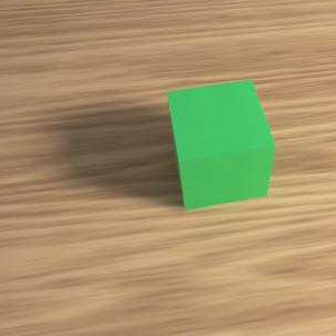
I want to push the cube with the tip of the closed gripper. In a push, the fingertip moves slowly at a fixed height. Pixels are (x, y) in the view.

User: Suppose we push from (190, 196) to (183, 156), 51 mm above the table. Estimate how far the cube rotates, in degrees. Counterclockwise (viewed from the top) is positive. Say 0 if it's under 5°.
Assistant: -18
